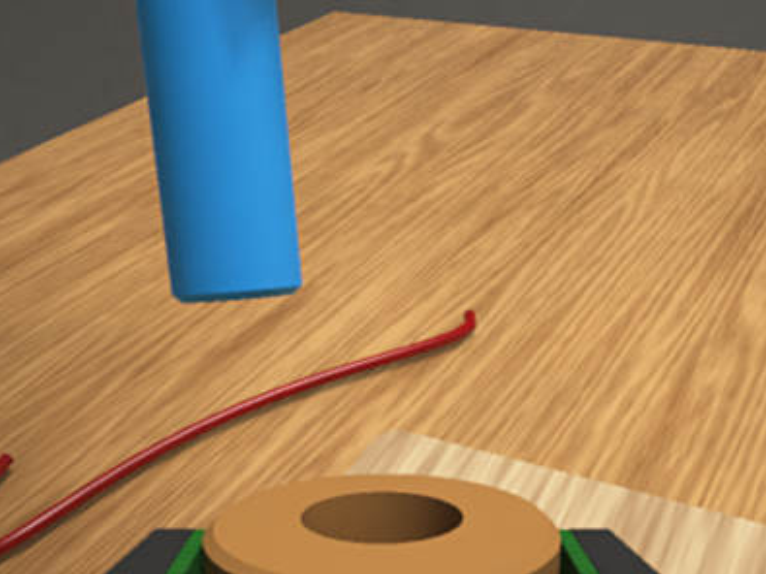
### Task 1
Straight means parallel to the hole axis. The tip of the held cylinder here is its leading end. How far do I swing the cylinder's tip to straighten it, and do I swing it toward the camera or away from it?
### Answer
3°, away from the camera
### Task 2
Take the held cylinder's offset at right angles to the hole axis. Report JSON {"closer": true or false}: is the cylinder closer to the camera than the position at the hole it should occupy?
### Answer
{"closer": false}
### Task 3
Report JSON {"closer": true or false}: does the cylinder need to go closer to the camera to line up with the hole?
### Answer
{"closer": true}
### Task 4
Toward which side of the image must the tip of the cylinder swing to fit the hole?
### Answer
Left
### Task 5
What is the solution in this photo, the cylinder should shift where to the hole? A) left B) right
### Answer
B
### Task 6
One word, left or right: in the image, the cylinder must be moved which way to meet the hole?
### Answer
right
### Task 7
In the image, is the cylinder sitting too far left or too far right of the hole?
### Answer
Left
